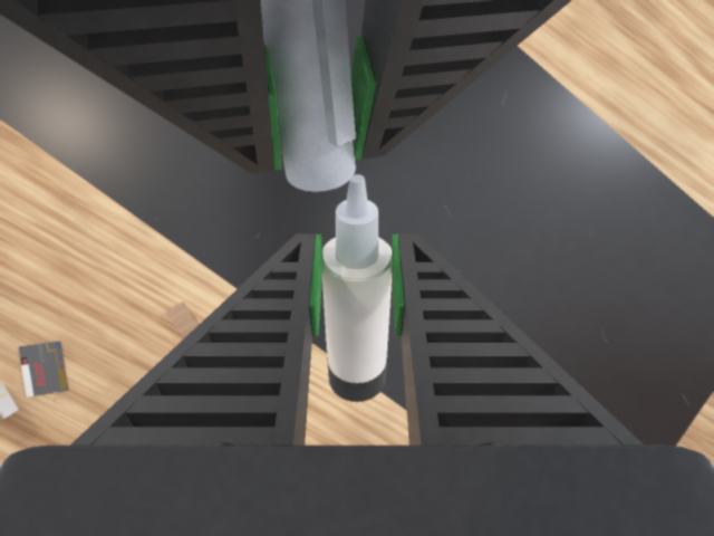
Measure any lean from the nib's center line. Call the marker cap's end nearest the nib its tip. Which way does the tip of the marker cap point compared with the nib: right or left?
Right

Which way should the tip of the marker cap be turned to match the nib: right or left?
Left

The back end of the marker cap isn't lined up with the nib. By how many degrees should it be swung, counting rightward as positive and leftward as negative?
+4°

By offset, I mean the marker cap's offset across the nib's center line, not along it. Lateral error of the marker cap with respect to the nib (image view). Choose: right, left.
Left

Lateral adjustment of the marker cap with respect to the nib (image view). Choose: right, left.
Right

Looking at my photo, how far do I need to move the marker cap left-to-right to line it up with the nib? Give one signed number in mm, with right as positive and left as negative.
+7 mm

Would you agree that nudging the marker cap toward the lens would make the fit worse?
Yes

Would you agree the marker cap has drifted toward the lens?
Yes

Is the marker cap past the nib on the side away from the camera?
No
